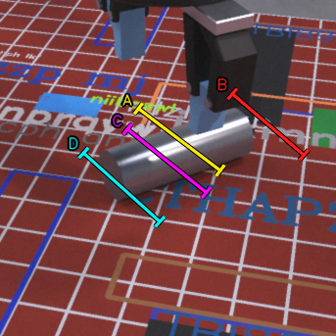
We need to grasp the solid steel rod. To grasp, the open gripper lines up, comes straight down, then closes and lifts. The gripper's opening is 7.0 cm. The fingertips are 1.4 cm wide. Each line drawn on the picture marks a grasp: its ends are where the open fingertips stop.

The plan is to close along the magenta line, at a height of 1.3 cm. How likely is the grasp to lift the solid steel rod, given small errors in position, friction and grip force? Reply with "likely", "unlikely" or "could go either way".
likely
